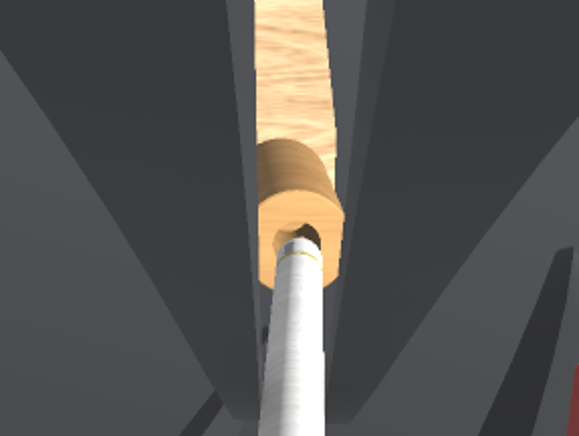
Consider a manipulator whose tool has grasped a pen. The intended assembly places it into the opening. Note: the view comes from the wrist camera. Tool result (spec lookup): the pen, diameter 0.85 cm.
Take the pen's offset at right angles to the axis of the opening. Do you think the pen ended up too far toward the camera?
Yes
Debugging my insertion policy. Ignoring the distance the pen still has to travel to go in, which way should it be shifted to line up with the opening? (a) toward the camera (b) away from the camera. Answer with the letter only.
b
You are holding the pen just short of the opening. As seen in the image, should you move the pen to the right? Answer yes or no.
No
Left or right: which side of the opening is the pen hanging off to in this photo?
right
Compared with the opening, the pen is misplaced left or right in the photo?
Right
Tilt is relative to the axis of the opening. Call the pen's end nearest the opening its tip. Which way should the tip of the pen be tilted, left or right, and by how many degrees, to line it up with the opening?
Left, 5.6 degrees
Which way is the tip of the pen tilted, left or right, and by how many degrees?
Right, 5.6 degrees
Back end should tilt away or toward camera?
away
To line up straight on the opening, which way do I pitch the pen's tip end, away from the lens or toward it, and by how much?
Toward the lens, 3.0°
